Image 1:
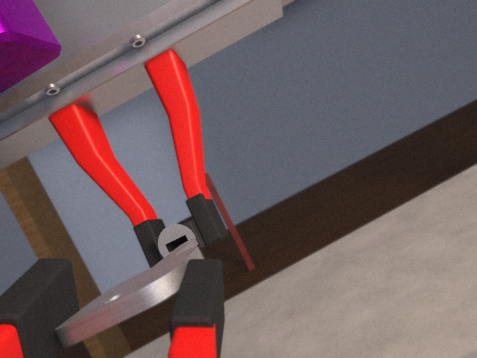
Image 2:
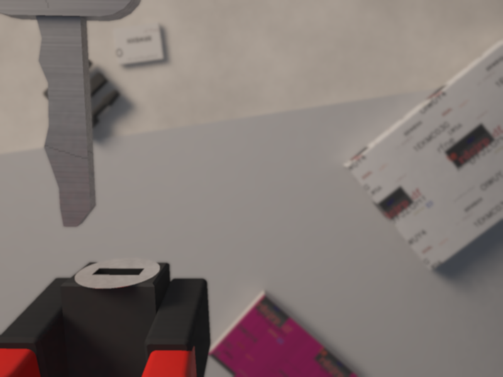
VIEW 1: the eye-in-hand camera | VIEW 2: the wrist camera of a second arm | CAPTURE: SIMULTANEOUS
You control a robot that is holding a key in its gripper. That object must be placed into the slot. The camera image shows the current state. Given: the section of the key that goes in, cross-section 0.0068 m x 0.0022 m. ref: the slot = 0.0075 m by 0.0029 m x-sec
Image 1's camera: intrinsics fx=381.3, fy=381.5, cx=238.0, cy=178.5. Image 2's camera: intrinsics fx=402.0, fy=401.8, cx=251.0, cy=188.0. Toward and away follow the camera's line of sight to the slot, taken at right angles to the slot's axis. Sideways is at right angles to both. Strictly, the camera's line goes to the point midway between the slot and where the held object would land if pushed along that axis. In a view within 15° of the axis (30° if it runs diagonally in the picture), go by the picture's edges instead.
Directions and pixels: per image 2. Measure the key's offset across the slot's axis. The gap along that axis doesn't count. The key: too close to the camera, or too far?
Too far
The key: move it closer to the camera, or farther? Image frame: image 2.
Closer
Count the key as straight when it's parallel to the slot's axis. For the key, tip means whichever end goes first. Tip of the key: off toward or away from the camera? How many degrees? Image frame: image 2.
Away, 2°
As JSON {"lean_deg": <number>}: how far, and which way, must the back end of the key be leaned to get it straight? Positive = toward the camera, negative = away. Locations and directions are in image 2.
{"lean_deg": -2}
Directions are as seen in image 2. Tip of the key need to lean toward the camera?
Yes
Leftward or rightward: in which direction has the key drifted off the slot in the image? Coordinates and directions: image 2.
Leftward
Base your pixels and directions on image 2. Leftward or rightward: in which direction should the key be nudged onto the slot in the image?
Rightward
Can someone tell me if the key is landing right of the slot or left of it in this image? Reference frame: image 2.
It's landing left of it.
